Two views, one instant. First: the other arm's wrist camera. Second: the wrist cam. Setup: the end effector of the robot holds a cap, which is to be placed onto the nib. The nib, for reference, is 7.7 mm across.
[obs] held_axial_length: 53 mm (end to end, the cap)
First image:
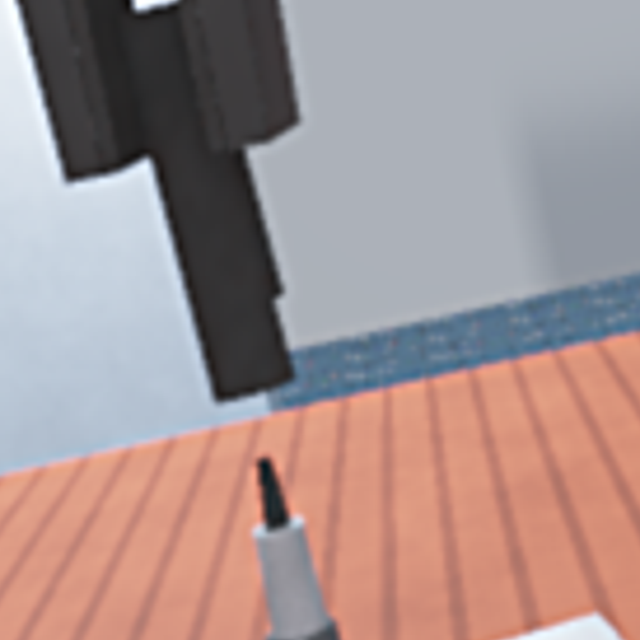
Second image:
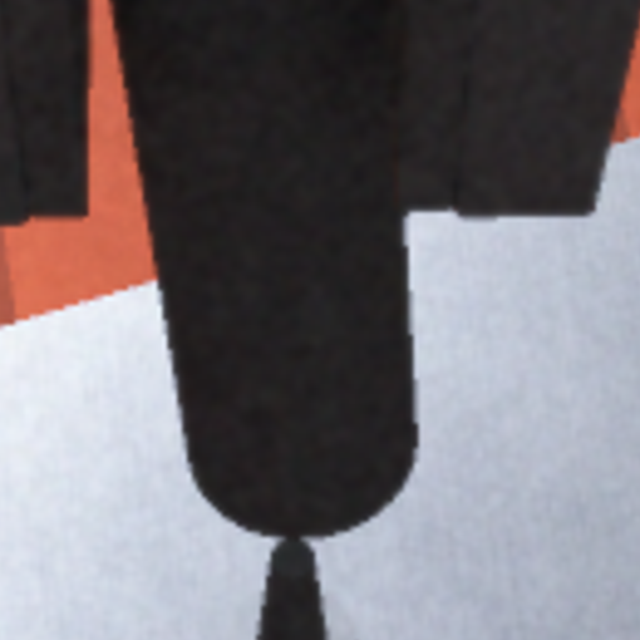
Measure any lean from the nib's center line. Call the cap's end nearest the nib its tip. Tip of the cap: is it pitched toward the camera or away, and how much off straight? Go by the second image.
Toward, 4°

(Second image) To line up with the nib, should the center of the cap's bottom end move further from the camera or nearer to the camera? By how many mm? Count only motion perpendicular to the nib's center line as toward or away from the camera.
1.6 mm nearer

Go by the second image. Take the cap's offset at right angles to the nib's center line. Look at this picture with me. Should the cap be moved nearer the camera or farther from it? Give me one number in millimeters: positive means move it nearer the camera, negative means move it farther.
+1.6 mm

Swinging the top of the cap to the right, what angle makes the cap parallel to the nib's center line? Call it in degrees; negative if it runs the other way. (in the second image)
4

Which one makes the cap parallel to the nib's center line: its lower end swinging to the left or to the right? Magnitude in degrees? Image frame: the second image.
4° left
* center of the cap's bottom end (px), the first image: [255, 390]
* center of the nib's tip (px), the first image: [263, 458]
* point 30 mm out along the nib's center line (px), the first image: [215, 239]
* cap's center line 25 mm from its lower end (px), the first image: [207, 210]
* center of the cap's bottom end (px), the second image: [302, 445]
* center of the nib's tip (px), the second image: [292, 557]
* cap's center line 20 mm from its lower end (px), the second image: [273, 191]
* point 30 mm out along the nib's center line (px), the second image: [295, 232]
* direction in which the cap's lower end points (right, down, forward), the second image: [0.07, 0.48, 0.88]
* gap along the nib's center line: 8.7 mm
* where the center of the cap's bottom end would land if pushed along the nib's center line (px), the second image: [301, 529]
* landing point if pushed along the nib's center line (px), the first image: [269, 453]

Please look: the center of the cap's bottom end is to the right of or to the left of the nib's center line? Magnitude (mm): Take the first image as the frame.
0.9 mm right

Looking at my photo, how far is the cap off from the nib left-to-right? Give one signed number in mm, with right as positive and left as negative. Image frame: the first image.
+0.9 mm
